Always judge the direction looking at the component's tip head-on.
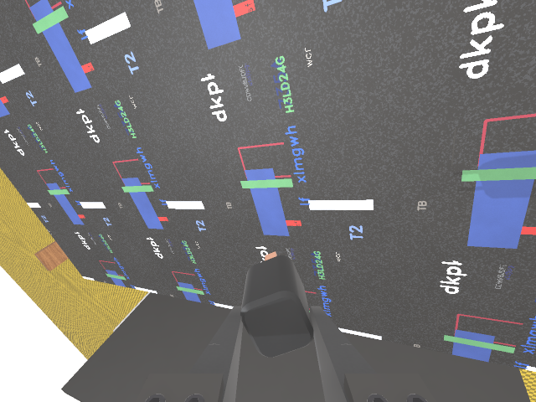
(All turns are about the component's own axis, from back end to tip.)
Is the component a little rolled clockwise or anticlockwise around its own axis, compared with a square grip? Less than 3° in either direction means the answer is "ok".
clockwise
